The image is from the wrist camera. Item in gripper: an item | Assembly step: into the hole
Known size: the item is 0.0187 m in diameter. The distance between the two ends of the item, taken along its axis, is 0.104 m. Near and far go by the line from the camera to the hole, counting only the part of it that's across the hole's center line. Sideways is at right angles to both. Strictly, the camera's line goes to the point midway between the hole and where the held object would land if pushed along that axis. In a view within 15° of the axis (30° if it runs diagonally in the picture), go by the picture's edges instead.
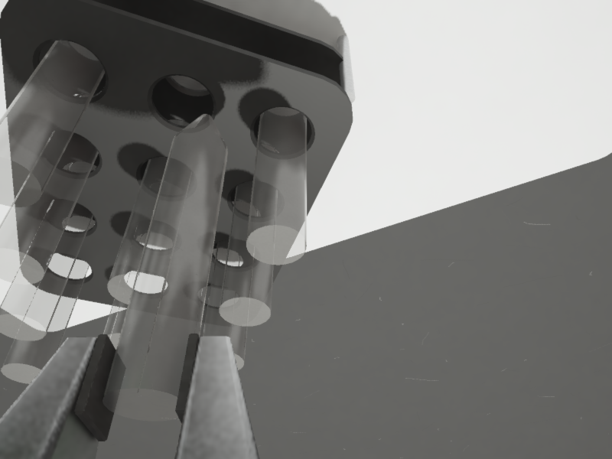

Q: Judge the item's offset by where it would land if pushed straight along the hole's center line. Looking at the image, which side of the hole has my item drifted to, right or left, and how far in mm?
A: Right, 9.4 mm
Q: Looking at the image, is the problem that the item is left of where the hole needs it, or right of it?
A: It's right of it.
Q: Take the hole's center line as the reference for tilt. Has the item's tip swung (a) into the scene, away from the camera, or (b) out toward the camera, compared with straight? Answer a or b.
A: b
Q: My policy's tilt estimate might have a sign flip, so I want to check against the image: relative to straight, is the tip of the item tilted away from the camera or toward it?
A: The tip is tilted toward the camera.
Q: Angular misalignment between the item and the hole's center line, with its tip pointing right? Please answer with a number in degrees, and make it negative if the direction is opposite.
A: -1
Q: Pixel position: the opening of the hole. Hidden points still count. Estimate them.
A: (182, 105)
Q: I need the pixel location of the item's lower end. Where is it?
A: (206, 119)
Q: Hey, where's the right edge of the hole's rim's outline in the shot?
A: (212, 114)
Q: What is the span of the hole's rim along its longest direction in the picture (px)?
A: 64
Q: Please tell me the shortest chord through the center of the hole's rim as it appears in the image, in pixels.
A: 50
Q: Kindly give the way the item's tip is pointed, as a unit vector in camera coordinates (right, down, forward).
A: [0.00, -0.76, 0.65]
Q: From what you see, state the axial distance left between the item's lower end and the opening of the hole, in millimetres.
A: 8.3
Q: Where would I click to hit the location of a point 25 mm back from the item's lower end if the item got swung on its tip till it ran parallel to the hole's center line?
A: (196, 164)
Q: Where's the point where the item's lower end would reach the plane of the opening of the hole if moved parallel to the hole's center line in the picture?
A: (209, 106)
